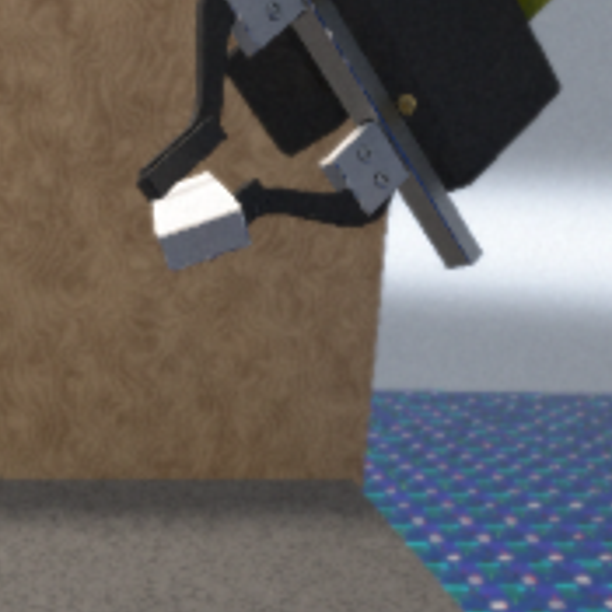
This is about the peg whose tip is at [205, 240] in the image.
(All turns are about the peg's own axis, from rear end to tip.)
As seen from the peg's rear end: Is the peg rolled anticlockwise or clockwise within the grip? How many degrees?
20 deg anticlockwise
